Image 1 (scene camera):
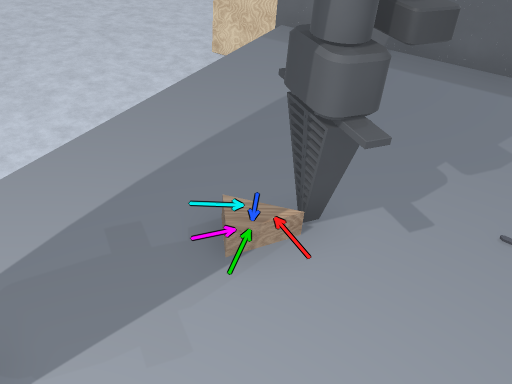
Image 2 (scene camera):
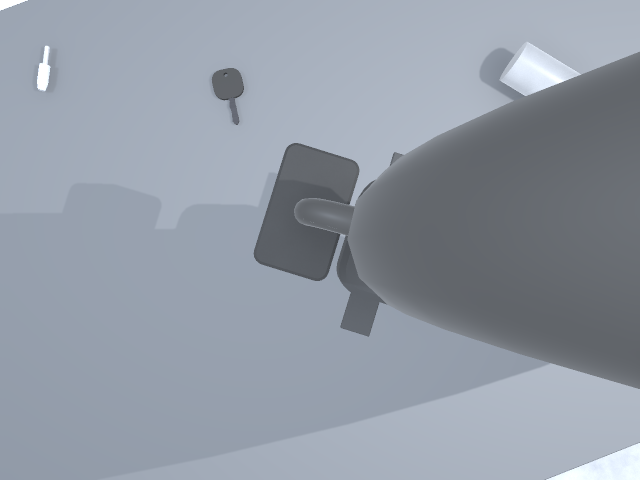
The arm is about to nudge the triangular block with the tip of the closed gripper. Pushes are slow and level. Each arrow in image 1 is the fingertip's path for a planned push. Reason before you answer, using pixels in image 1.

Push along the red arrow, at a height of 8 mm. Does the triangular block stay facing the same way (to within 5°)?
Center of mass: (250, 224)
Path: (308, 257) to (275, 218)
Looking along the push, its line passes 25 mm right of the center of mass.
Pushing on the right turns it counterclockwise.
Answer: No.
